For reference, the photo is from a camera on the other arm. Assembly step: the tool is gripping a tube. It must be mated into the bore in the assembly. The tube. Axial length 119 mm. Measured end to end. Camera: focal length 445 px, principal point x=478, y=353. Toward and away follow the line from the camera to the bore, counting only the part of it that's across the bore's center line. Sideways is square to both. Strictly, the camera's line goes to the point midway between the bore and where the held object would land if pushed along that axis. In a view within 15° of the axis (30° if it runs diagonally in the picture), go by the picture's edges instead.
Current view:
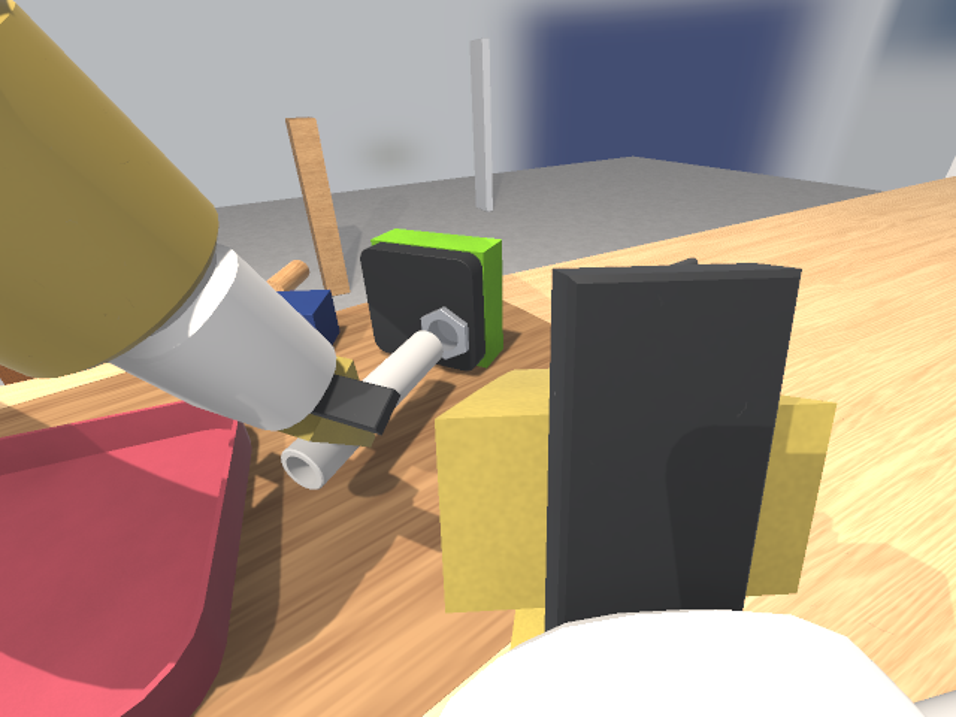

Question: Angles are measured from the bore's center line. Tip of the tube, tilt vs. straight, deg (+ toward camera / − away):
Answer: -2°
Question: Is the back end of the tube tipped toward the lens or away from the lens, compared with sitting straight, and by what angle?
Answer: Toward the lens, 2°
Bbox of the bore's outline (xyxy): [428, 319, 458, 350]
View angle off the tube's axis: 42°
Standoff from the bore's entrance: 20.7 mm
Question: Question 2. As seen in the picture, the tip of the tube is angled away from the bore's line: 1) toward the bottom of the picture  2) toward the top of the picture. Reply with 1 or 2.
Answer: 2
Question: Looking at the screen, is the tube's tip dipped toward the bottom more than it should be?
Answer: No
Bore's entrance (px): x=442, y=335
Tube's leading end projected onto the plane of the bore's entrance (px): x=442, y=333
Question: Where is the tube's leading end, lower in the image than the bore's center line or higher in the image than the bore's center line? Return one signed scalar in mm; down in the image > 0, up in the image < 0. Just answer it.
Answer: -1.4
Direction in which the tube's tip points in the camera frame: [0.39, -0.48, 0.78]
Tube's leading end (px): x=427, y=346
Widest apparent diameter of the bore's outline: 34 px
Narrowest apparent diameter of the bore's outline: 25 px
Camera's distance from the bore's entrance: 31.2 cm
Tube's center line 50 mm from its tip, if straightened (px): x=381, y=387
